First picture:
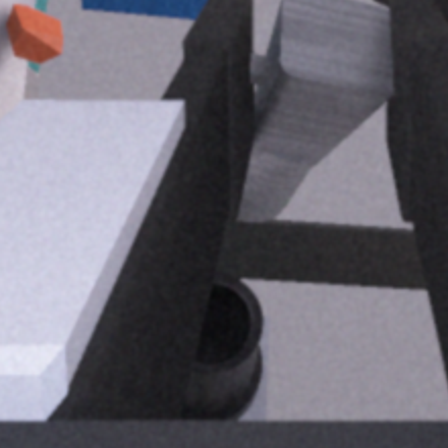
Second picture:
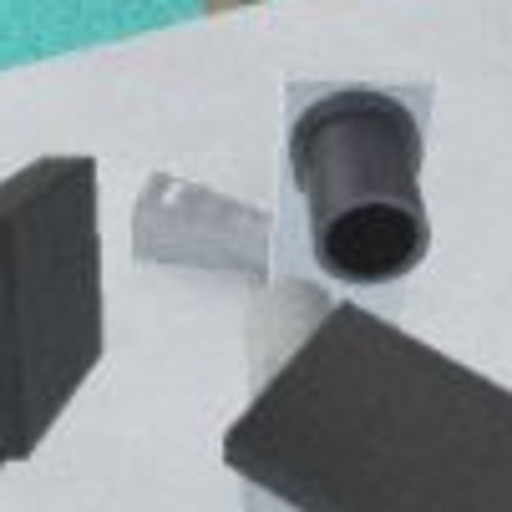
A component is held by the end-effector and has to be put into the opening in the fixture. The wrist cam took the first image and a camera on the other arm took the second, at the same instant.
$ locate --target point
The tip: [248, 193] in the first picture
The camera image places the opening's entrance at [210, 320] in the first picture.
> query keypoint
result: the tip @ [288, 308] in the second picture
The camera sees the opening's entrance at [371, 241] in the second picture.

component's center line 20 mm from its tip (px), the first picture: [281, 137]
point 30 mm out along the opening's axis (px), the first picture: [219, 248]
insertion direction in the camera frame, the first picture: [-0.15, 0.63, 0.77]
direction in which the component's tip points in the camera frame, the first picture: [-0.35, 0.59, 0.72]
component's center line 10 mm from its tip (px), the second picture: [294, 344]
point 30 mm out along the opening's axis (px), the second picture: [395, 368]
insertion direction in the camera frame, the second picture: [-0.15, -0.63, 0.76]
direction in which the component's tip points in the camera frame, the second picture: [-0.17, -0.46, 0.87]
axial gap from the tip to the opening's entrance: 21.5 mm
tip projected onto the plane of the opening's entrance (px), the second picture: [280, 220]
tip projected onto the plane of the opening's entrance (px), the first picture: [239, 247]
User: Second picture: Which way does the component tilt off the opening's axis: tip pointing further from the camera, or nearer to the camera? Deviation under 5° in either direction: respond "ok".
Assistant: further
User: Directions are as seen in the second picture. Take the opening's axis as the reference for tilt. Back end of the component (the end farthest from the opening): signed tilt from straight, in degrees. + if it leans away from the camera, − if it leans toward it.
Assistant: -11°
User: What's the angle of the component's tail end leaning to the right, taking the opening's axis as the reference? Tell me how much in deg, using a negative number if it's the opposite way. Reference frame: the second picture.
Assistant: +2
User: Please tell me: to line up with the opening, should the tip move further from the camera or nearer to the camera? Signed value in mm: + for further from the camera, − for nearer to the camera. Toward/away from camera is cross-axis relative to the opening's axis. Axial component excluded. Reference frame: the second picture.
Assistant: +7.4
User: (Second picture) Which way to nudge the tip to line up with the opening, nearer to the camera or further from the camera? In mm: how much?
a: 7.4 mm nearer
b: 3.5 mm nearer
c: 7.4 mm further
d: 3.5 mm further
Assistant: c
